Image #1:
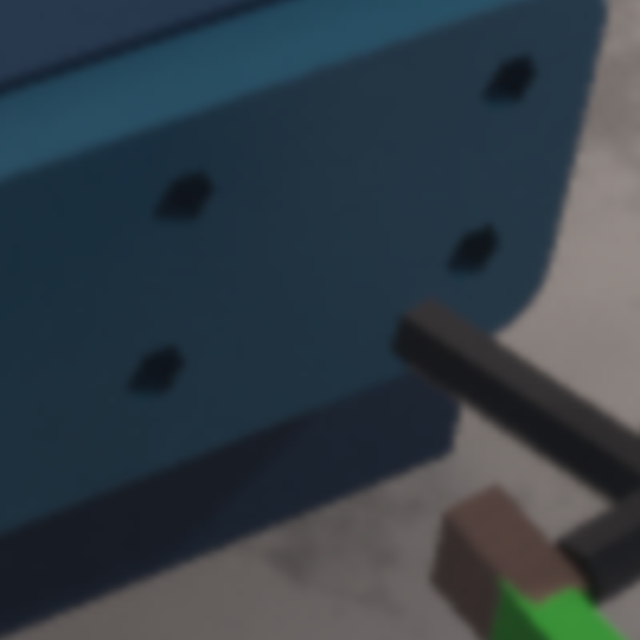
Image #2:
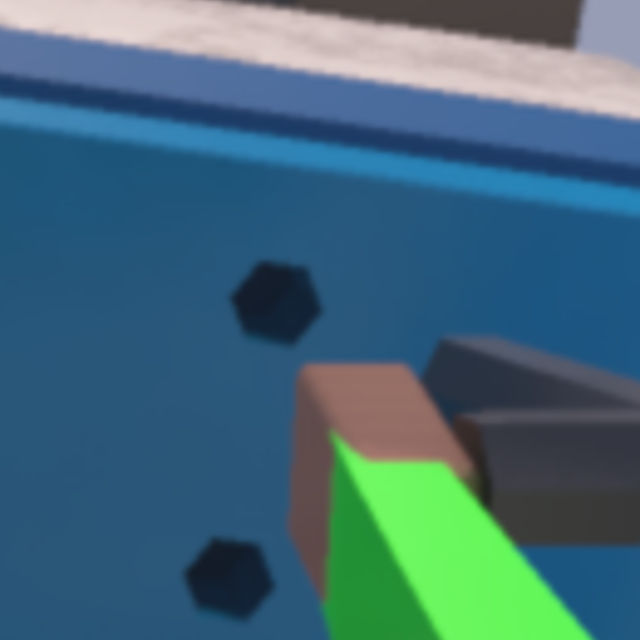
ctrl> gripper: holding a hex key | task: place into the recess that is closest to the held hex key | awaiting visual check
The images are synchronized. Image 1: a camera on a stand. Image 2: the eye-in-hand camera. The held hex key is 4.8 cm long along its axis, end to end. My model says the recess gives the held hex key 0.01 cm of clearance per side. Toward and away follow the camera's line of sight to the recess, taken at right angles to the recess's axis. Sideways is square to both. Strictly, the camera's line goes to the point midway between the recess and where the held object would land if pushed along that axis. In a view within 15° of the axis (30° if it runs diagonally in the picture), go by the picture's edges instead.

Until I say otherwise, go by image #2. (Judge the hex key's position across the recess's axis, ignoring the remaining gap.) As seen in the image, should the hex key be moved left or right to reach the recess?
Left
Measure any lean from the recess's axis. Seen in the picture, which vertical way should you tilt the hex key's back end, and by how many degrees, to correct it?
Down, 10°
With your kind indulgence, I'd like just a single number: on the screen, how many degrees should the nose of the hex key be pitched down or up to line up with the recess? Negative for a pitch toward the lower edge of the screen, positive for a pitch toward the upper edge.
+10°
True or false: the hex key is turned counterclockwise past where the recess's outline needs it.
True
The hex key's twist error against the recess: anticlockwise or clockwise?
The twist error is anticlockwise.
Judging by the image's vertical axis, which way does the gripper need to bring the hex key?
Down
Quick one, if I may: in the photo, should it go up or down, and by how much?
Down, 3.4 mm
